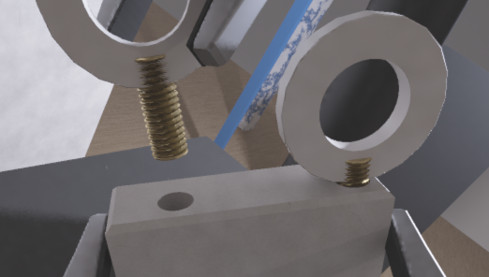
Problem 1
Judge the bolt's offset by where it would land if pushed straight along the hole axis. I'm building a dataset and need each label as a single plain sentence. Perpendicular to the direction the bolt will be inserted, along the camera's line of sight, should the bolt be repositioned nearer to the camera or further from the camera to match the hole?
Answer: It should be repositioned nearer to the camera.

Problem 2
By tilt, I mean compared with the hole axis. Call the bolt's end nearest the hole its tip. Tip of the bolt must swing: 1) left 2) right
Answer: 1

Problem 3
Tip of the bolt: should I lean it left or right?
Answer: Left.

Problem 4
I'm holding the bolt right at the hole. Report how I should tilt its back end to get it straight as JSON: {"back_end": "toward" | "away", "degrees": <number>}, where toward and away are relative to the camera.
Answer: {"back_end": "toward", "degrees": 3}
